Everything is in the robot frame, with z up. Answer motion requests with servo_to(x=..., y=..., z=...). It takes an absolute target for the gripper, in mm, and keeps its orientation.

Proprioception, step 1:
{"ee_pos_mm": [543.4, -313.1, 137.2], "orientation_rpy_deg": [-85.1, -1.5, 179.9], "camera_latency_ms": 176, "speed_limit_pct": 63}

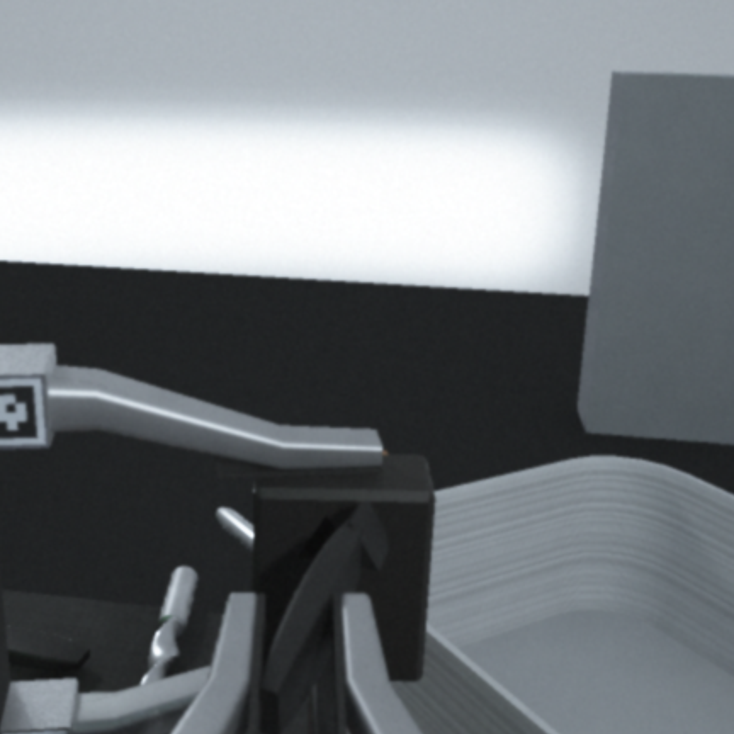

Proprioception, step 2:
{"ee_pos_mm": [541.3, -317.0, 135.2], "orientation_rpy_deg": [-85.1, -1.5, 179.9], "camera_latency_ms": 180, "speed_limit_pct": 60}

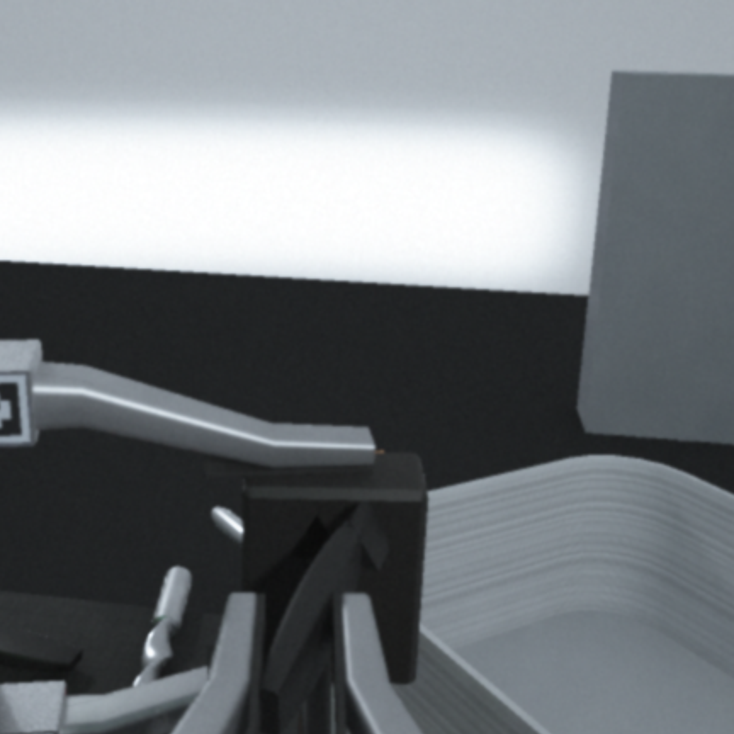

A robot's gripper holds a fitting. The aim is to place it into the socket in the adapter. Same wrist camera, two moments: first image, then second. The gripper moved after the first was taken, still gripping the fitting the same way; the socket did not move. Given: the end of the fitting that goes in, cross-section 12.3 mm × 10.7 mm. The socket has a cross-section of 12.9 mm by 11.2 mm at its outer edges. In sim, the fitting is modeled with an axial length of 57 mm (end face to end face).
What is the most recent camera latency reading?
180 ms

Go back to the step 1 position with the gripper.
servo_to(x=543.4, y=-313.1, z=137.2)
